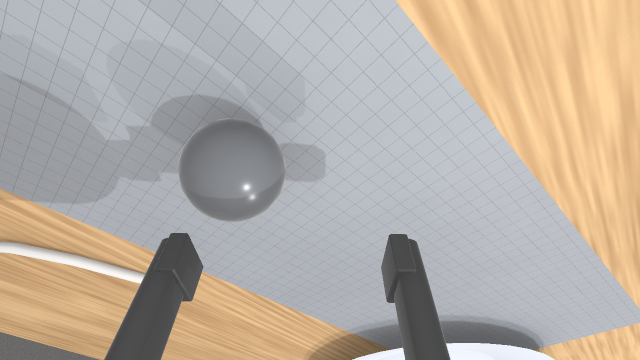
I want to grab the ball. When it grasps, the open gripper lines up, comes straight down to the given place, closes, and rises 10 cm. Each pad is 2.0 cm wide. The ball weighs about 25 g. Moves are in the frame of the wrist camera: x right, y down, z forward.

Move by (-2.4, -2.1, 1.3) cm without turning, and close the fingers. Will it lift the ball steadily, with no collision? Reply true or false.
true
